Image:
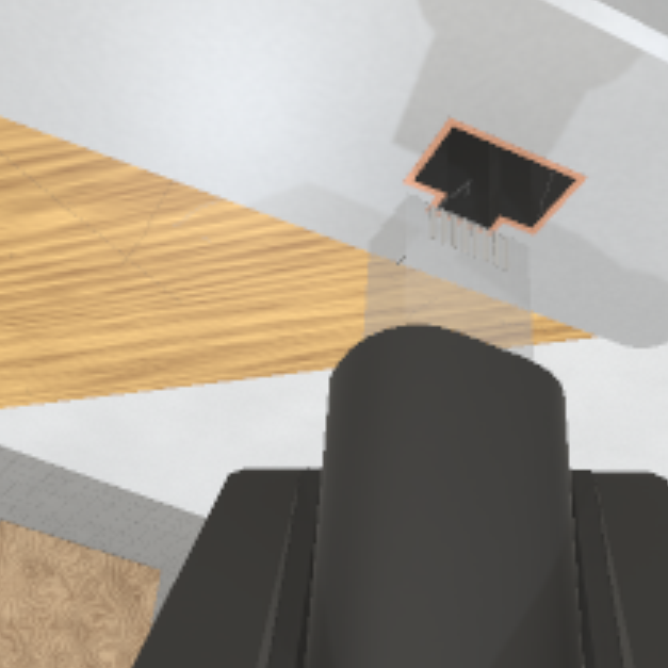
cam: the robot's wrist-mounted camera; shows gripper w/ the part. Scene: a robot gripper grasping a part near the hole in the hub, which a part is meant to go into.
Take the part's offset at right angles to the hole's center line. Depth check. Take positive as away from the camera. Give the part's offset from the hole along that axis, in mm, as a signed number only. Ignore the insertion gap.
+1.4
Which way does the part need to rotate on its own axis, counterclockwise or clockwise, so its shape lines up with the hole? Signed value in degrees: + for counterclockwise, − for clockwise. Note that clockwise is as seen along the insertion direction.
3
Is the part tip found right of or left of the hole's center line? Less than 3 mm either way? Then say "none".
left
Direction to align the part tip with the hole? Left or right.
right
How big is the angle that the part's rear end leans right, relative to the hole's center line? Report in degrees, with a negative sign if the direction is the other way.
1
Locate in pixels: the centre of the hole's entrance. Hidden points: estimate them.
(494, 179)
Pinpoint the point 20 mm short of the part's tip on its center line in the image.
(447, 442)
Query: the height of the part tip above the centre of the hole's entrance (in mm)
5.9 mm
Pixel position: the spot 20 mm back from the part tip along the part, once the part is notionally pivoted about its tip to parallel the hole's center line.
(442, 445)
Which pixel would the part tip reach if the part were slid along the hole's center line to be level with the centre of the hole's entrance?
(450, 191)
